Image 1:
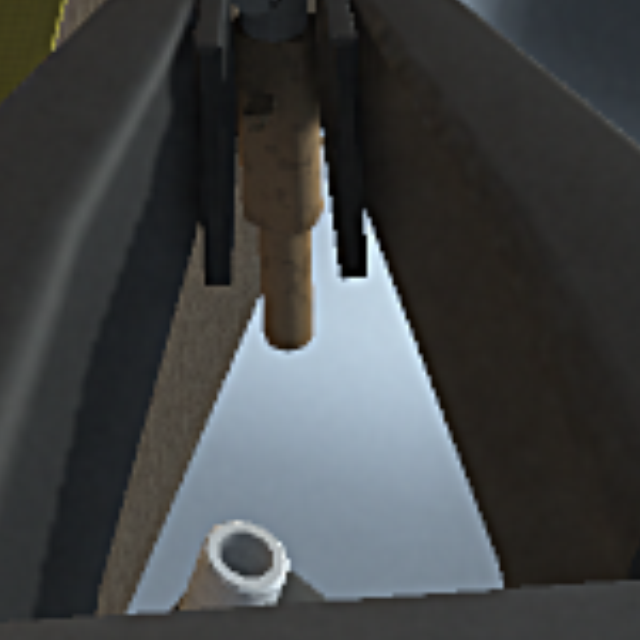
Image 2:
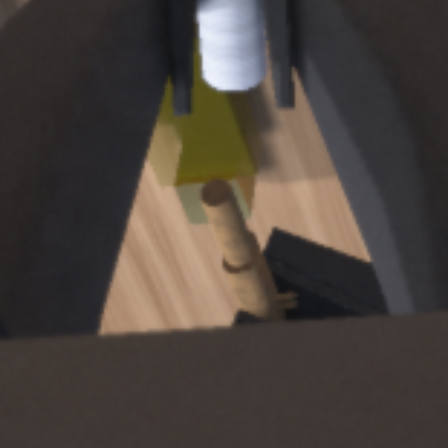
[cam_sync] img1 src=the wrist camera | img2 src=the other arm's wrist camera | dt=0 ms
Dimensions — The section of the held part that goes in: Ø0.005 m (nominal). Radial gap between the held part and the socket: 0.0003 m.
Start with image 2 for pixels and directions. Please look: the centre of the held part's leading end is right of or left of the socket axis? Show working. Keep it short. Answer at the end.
Tip at (215, 192), socket at (235, 73)
Gap along the axis ≈ 22.9 mm
Pushed straight in, it lands at (203, 57)
Its miss has a component of 30.8 px left
Scale that way ≈ 7.24 px/mm
Offset = 30.8 / 7.24 = 4.3 mm
Final answer: Left

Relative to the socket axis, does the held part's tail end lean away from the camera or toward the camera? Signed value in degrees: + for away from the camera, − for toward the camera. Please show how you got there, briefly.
Tip at (215, 192)
30 mm back along its center line: (260, 303)
If it were straight, that would be at (230, 351)
The difference has a component of 36.9 px away from the camera
At about 4.75 px/mm, that's 36.9 / 4.75 = 7.8 mm
Its tail end leans asin(7.8 / 30) = 15° that way, so its tip points toward the camera
Final answer: 15

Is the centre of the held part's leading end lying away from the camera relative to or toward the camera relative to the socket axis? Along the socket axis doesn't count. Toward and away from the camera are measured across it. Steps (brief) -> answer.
Image 2: tip at (215, 192), socket at (235, 73)
Image 1: tip at (288, 333), socket at (246, 554)
Let g be the gap along the axis, d the offset away from image 2's camera, and s the offset to the right in image 2
s ≈ -4.2 mm
In image 2 it looks 16.6 mm out along the axis: 0.84 g - 0.55 d - 0.01 s = 16.6
In image 1 it looks -3.8 mm across the axis (right is positive): -0.98 d - 0.21 s = -3.8
Solving: g = 22.8 mm, d = 4.8 mm
Final answer: Away

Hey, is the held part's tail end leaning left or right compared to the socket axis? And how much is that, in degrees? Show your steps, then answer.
Tip at (215, 192)
30 mm back along its center line: (260, 303)
If it were straight, that would be at (230, 351)
The difference has a component of 34.5 px right
At about 6.34 px/mm, that's 34.5 / 6.34 = 5.4 mm
Its tail end leans asin(5.4 / 30) = 10° that way, so its tip points left
Final answer: Right, 10°
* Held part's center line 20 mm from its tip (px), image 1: (281, 170)
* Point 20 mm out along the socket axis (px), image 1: (303, 404)
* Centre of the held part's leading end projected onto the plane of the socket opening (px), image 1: (226, 503)
